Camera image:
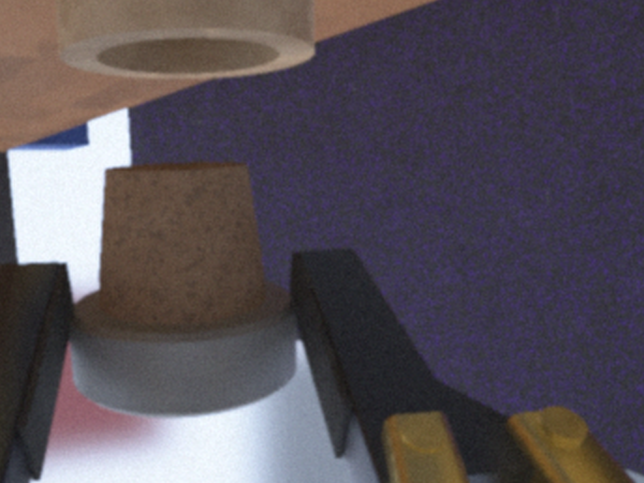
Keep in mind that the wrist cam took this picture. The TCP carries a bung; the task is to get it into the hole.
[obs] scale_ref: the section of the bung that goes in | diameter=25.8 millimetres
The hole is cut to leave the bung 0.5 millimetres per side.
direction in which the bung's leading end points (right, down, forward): [-0.03, -0.97, -0.24]
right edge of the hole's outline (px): (278, 57)
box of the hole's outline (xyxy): [96, 37, 279, 73]
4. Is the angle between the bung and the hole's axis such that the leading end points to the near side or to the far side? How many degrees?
near side, 4°
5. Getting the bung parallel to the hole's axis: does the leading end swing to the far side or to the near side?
far side
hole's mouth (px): (188, 58)
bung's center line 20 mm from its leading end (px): (183, 293)
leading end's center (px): (176, 166)
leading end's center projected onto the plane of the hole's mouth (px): (171, 58)
